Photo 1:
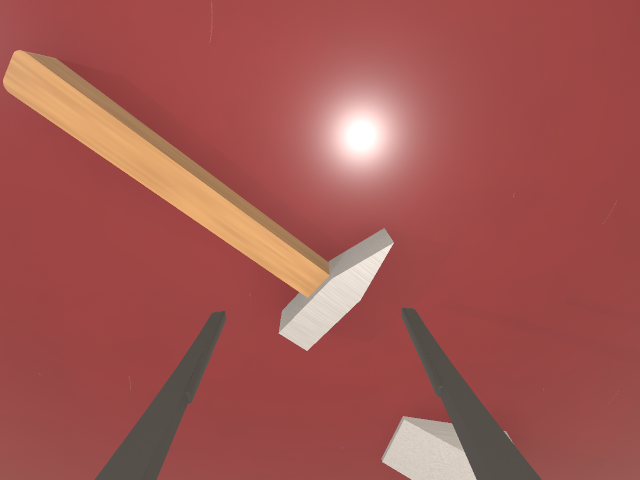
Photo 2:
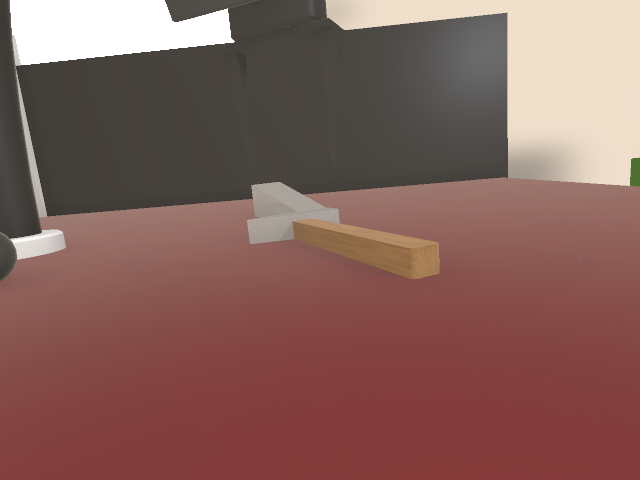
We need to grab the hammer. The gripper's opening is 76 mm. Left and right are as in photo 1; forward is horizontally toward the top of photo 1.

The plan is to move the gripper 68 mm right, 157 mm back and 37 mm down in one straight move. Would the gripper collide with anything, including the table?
No.
